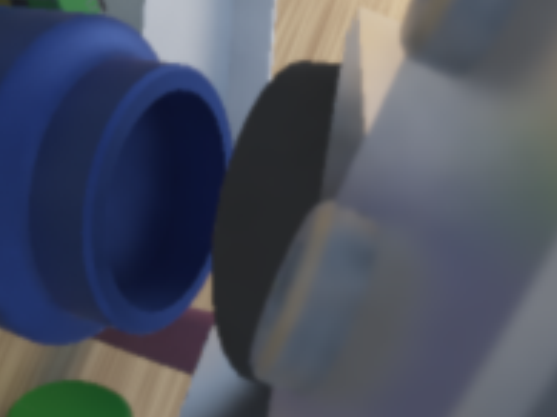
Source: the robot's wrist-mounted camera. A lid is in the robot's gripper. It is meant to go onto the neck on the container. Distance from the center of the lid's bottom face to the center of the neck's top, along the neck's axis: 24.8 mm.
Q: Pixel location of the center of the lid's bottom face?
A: (289, 222)

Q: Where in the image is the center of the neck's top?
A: (173, 202)

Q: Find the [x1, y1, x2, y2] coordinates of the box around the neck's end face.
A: [91, 70, 233, 330]

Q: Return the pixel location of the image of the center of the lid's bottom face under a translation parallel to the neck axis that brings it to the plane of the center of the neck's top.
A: (173, 200)

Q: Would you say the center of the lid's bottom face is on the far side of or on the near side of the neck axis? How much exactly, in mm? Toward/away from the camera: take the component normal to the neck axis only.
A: 0.1 mm to the near side

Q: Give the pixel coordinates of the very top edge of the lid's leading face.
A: (317, 66)

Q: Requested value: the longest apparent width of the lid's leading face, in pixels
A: 324

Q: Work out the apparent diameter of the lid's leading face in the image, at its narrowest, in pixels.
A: 122

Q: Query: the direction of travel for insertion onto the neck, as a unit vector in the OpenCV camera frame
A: [-0.95, -0.09, 0.29]

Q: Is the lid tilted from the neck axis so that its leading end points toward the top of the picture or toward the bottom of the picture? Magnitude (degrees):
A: 0 degrees

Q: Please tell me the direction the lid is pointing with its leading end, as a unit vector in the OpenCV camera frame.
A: [-0.95, -0.09, 0.29]

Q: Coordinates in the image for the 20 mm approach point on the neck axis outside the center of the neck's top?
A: (265, 220)
